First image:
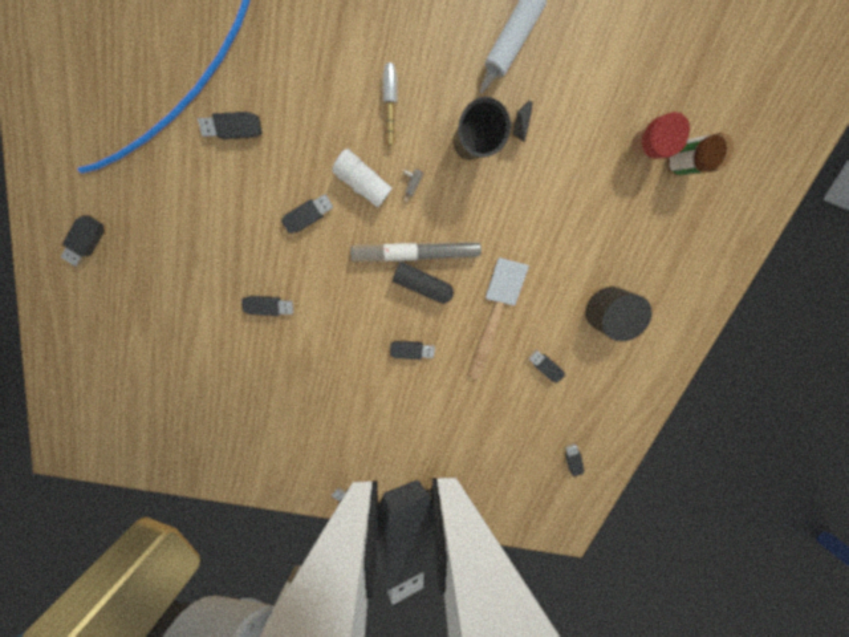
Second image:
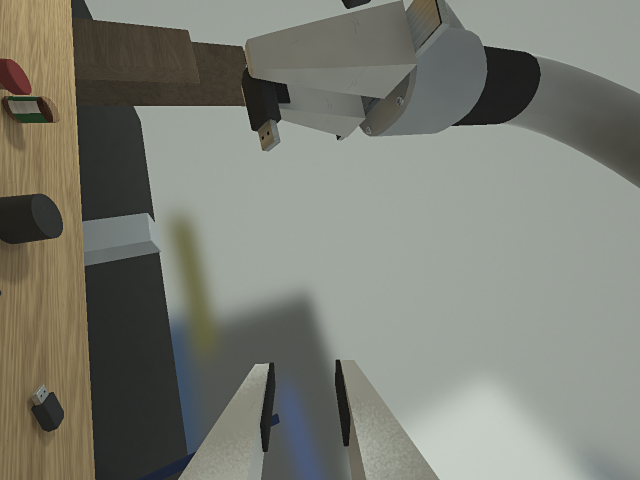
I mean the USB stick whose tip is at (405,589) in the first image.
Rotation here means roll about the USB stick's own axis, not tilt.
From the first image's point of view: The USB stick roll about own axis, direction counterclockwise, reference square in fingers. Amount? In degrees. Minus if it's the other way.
24

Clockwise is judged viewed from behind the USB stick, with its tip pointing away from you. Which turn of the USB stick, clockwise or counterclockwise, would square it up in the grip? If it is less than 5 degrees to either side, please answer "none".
clockwise

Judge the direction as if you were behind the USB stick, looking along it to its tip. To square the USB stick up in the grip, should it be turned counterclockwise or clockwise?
clockwise

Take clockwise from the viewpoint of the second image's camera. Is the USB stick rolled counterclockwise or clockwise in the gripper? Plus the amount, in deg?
clockwise, 24 degrees
